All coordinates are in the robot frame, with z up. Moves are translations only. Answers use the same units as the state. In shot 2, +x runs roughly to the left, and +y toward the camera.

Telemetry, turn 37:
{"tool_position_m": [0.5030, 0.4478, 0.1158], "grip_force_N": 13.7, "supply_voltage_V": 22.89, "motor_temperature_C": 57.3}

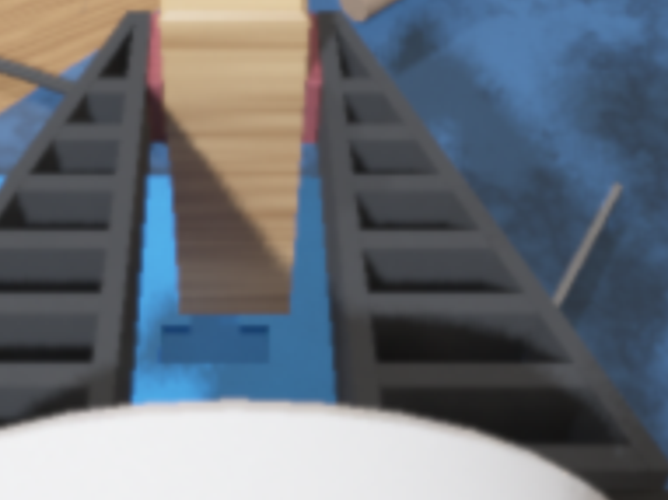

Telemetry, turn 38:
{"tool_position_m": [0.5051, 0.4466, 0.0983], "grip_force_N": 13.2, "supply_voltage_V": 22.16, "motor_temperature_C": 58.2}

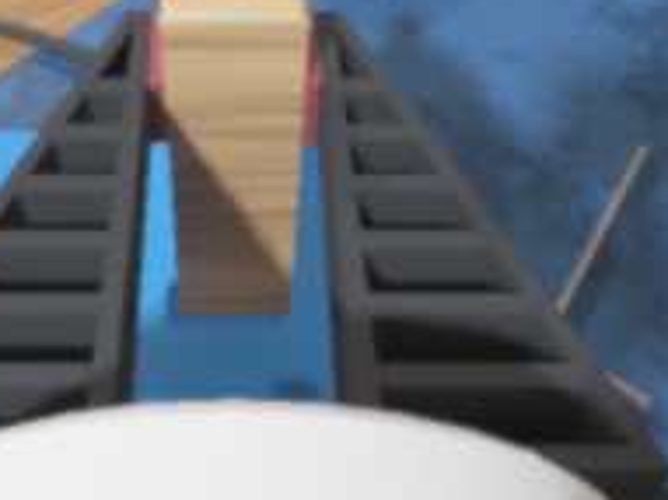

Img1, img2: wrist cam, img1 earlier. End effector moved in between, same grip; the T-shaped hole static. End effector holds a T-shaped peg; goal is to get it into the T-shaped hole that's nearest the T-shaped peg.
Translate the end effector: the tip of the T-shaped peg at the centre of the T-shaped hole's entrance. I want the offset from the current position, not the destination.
[0.0022, -0.0070, -0.0116]
